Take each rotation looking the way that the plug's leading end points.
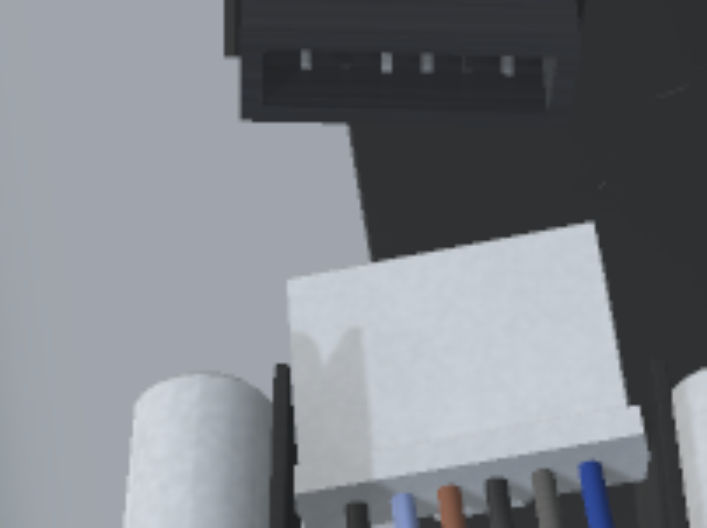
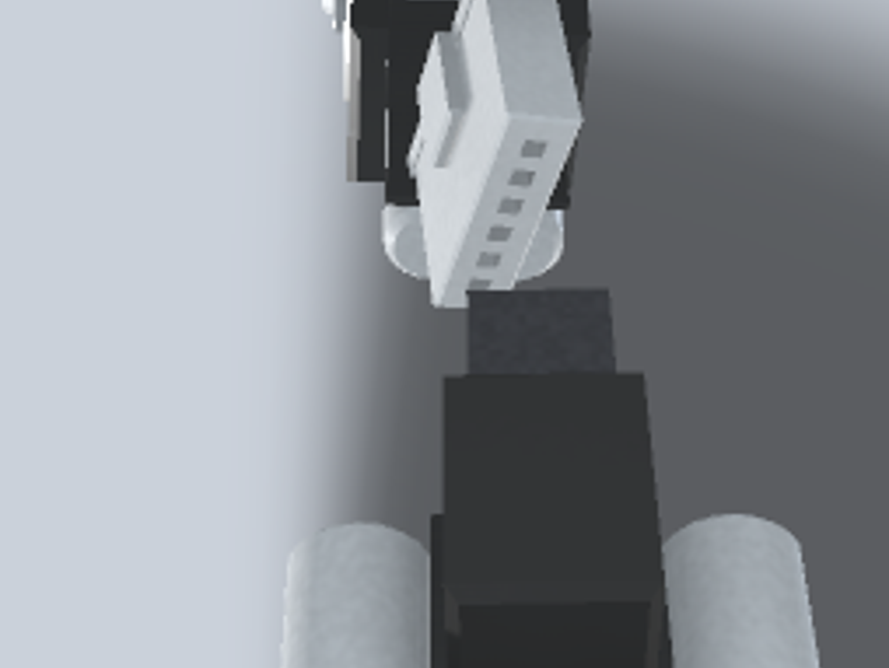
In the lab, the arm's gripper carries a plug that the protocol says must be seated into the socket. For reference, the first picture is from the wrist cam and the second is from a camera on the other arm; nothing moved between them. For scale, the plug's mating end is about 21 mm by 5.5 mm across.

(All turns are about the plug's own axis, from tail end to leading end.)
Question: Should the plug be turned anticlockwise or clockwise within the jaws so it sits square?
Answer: clockwise
